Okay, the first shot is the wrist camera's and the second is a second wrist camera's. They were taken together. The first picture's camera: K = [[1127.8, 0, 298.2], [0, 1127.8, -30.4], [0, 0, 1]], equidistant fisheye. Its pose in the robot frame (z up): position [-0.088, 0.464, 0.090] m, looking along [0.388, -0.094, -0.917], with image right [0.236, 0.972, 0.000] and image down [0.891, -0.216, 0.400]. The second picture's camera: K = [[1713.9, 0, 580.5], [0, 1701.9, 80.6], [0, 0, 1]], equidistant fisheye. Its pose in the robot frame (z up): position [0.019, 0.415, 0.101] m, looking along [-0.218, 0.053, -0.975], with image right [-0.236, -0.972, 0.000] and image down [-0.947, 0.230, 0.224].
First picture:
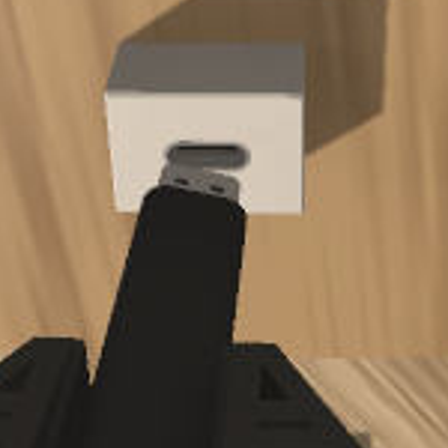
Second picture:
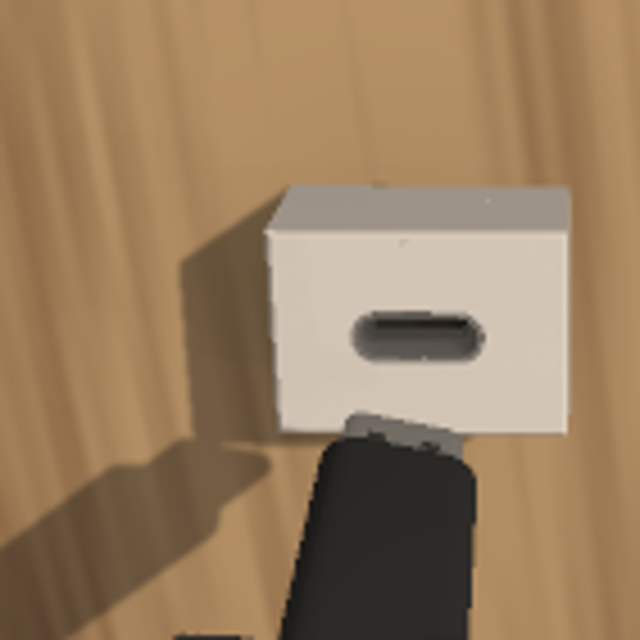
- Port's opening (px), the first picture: (206, 156)
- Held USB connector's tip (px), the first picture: (201, 178)
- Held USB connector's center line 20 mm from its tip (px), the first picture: (177, 296)
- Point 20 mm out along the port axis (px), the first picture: (192, 268)
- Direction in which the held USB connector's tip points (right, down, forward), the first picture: [0.03, -0.36, 0.93]
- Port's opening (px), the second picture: (417, 337)
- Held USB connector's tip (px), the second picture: (403, 435)
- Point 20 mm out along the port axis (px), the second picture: (389, 454)
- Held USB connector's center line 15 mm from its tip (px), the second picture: (387, 546)
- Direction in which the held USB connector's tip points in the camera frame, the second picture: [-0.03, -0.27, 0.96]
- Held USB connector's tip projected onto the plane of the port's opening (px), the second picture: (416, 381)
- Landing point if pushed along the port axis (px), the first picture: (207, 130)

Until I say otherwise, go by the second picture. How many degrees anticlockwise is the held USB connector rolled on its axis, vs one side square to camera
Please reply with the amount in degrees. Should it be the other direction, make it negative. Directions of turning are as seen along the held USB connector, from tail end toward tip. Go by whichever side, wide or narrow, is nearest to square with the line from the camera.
-3

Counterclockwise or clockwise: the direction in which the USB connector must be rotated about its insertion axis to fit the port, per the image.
counterclockwise

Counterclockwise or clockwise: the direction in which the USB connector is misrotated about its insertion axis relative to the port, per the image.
clockwise

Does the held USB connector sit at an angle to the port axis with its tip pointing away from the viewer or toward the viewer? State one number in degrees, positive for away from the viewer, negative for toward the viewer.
-2

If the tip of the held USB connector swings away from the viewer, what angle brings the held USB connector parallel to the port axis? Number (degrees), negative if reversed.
+2

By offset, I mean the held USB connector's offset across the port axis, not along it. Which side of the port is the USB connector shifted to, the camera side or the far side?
The far side, 3.4 mm.

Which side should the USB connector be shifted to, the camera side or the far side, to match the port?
The camera side, 3.4 mm.
